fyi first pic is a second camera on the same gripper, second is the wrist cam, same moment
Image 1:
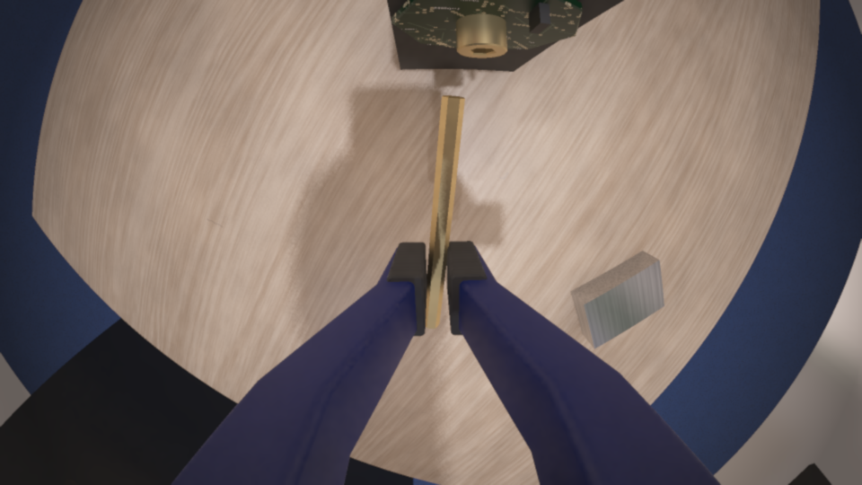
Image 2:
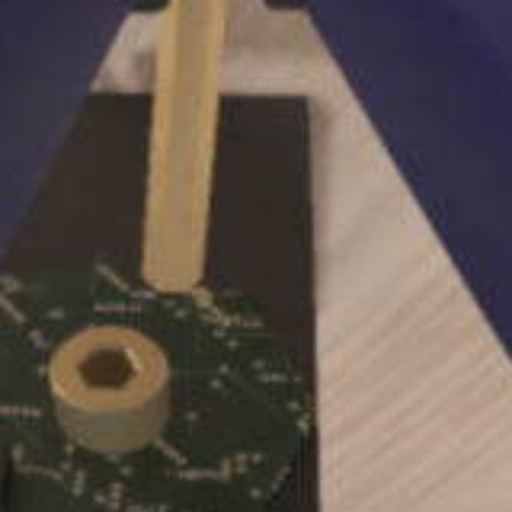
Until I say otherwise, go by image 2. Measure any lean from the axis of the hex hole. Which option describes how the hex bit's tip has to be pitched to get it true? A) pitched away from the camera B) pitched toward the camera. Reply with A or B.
A
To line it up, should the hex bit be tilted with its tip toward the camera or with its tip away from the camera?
Tilt it 12° with its tip away from the camera.
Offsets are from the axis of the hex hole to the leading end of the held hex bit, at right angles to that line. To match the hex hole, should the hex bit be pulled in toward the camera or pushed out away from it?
Pulled in
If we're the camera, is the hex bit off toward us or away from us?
away from us
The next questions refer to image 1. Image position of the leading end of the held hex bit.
(453, 96)
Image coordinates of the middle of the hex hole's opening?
(482, 51)
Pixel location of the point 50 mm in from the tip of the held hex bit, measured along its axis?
(437, 257)
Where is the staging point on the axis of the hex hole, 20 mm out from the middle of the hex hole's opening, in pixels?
(483, 125)
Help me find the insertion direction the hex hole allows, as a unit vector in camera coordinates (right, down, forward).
[-0.02, -0.96, -0.29]
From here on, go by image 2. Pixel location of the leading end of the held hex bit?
(171, 280)
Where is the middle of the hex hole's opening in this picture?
(107, 366)
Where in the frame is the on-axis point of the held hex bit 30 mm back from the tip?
(191, 29)
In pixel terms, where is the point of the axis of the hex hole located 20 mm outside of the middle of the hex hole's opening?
(93, 247)
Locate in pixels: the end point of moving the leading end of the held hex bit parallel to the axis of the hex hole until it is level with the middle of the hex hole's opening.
(175, 347)
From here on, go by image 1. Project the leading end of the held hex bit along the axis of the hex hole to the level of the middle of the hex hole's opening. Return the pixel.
(452, 54)
